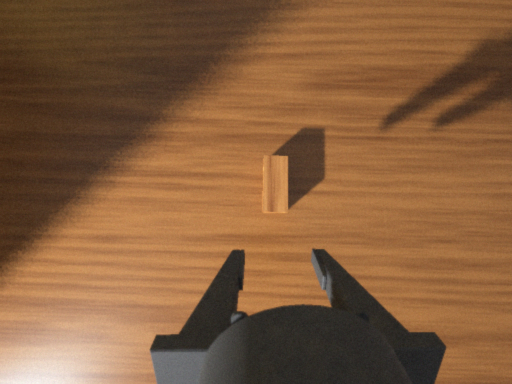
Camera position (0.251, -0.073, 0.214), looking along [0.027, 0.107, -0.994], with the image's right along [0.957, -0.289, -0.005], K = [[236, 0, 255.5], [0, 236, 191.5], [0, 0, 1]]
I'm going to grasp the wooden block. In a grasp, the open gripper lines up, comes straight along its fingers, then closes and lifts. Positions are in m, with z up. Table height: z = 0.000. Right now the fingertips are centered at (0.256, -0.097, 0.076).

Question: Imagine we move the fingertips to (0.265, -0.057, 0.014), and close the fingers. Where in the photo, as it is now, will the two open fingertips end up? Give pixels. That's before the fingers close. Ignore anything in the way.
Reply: (245, 195) and (289, 194)

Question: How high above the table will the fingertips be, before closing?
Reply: 0.014 m

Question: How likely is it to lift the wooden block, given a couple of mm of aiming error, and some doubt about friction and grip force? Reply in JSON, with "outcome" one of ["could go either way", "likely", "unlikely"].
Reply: {"outcome": "likely"}
